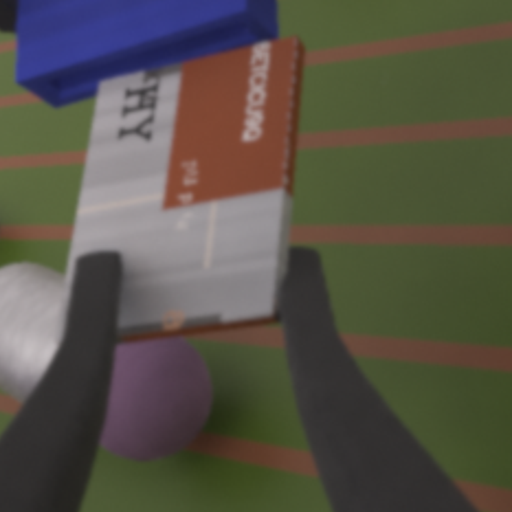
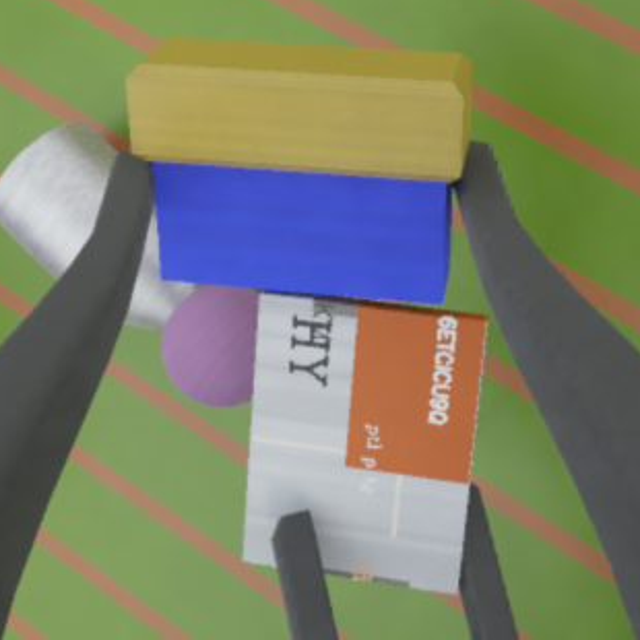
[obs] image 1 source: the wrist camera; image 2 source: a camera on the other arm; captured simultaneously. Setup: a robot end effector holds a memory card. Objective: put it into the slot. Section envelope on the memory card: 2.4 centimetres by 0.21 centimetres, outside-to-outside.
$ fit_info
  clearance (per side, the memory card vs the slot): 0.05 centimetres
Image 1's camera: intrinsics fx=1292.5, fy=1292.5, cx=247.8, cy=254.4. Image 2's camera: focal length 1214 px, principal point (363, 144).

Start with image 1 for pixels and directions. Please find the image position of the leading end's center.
(199, 63)
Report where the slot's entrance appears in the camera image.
(144, 62)
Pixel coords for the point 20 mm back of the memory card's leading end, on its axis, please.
(178, 225)
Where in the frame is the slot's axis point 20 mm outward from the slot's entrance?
(146, 230)
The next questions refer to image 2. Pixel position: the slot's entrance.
(306, 274)
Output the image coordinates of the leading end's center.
(373, 303)
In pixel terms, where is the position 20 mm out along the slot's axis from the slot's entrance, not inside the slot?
(309, 431)
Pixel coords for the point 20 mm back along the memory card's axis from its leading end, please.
(358, 475)
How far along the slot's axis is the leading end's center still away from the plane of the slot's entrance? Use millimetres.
2.5 mm
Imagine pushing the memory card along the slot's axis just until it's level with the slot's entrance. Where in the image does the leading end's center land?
(373, 282)
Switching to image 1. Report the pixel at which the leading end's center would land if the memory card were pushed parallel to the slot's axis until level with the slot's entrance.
(199, 43)
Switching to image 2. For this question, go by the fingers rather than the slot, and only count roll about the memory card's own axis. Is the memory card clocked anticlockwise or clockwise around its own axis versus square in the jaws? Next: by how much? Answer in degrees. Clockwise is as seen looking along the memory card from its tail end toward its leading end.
Anticlockwise, 27.9 degrees
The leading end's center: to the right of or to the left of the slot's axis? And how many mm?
Right, 7.0 mm
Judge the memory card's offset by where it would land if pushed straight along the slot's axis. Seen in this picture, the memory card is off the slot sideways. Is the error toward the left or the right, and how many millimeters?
Toward the right, 7.0 mm
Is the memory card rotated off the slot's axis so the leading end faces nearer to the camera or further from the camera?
Further
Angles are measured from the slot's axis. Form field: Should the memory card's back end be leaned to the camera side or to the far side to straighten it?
The back end should be leaned 9.5° to the far side.
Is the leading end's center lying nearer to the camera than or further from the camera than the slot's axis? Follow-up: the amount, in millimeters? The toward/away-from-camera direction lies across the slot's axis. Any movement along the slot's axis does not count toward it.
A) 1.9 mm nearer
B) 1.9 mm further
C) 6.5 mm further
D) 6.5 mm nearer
A
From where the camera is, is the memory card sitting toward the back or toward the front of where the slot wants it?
front
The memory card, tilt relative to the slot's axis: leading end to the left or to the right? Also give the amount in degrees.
Right, 4.7 degrees
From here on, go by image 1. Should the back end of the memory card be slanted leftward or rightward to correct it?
It should be slanted rightward.
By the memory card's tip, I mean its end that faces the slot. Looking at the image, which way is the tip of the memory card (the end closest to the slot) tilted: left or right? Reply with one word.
right
